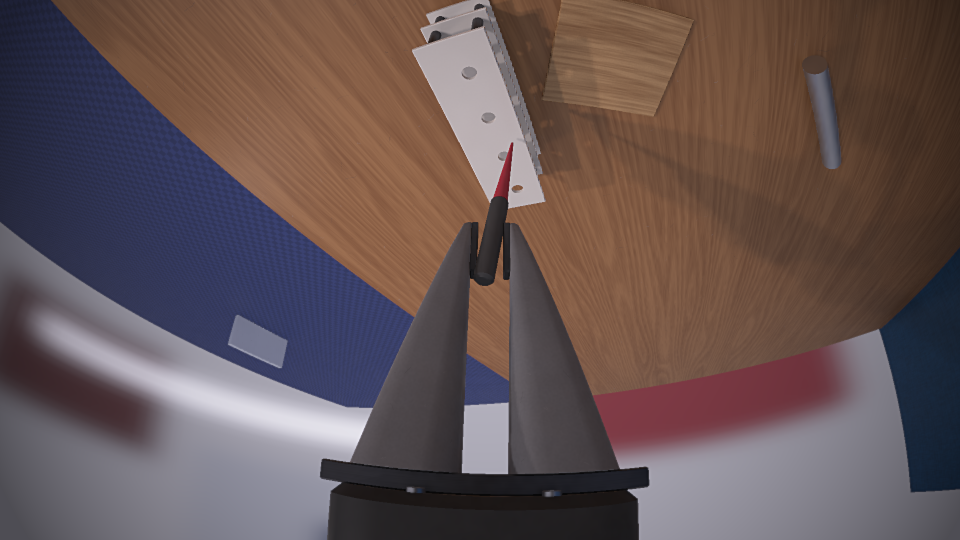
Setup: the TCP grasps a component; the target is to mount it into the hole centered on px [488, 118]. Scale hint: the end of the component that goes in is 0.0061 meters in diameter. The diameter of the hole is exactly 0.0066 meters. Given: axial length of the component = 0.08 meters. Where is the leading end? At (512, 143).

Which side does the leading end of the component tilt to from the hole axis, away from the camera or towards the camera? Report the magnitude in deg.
away, 6°

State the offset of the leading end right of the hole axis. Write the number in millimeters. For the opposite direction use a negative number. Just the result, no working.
11.0

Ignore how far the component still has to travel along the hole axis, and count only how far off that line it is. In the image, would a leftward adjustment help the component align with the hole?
Yes

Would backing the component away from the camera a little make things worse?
Yes

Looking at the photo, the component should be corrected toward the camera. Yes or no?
Yes

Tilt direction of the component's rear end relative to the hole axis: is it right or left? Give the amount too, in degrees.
left, 8°
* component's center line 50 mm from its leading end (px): (496, 217)
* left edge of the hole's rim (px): (481, 118)
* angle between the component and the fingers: 10°
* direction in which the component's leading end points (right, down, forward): [0.16, -0.78, 0.61]
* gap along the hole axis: 4.5 mm
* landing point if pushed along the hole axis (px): (512, 137)
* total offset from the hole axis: 16.1 mm
